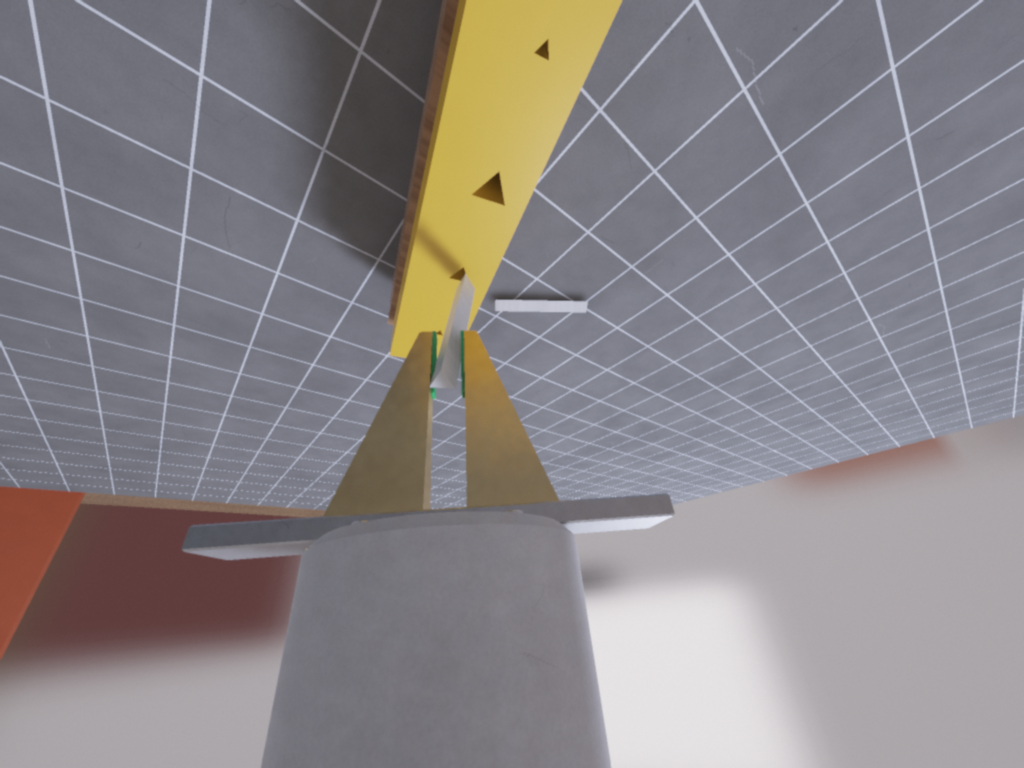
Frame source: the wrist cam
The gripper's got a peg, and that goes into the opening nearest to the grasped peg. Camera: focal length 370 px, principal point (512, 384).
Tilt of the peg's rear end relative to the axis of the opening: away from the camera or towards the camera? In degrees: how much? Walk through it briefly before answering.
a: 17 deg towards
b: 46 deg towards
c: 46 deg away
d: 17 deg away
If it were straight, the peg would be seen about 44° from end-on
It's seen about 27° from end-on
Its rear end leans 44 - 27 = 17° towards the camera, so its leading end points away from the camera
=> a
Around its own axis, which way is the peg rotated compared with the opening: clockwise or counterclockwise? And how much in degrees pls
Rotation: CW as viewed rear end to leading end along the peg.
18 deg counterclockwise
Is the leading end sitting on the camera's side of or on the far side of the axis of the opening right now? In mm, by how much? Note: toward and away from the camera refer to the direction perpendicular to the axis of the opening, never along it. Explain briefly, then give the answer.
Leading end at (465, 283), opening at (460, 276)
Gap along the axis ≈ 4.1 mm
Pushed straight in, it lands at (465, 277)
Its miss has a component of 1.0 px away from the camera
Scale that way ≈ 1.63 px/mm
Offset = 1.0 / 1.63 = 0.6 mm
=> 0.6 mm to the far side
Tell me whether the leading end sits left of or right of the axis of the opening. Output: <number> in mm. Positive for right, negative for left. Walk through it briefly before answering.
Leading end at (465, 283), opening at (460, 276)
Gap along the axis ≈ 4.1 mm
Pushed straight in, it lands at (465, 277)
Its miss has a component of 5.2 px right
Scale that way ≈ 2.14 px/mm
Offset = 5.2 / 2.14 = 2.4 mm
=> 2.4
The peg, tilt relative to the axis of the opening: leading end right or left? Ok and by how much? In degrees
7 deg right
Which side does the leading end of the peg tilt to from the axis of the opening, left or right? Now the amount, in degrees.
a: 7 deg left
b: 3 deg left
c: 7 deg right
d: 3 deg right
c
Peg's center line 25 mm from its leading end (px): (459, 310)
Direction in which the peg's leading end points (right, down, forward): [0.01, -0.66, 0.75]
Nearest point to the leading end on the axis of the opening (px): (460, 282)
